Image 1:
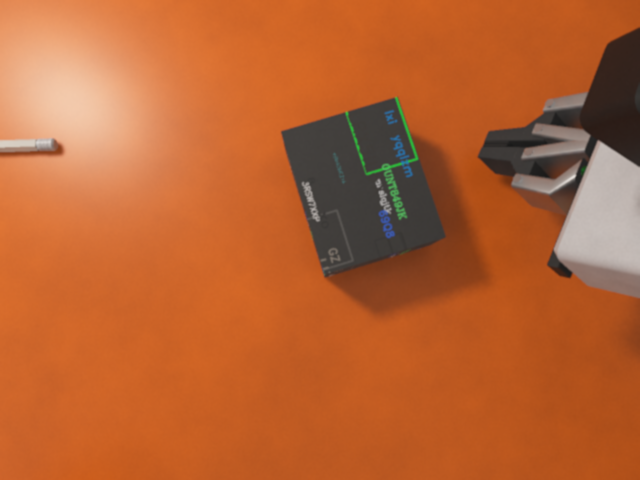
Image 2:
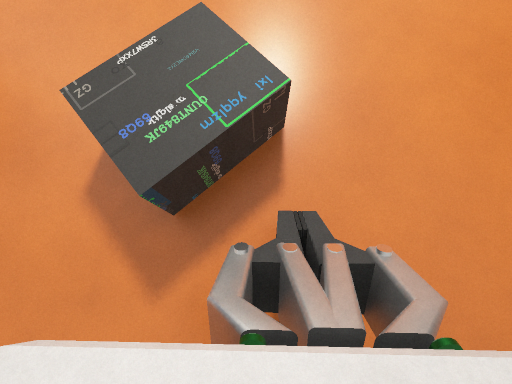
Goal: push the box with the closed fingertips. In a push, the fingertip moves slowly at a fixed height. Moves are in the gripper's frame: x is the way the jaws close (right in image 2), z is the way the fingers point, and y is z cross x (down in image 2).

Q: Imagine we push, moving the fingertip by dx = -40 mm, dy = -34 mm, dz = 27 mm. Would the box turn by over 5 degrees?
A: No

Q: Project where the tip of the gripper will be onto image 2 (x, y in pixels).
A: (214, 145)

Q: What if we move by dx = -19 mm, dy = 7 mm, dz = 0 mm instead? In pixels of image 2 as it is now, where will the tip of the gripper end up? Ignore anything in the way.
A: (255, 244)

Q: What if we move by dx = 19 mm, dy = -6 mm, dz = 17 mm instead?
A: (329, 203)
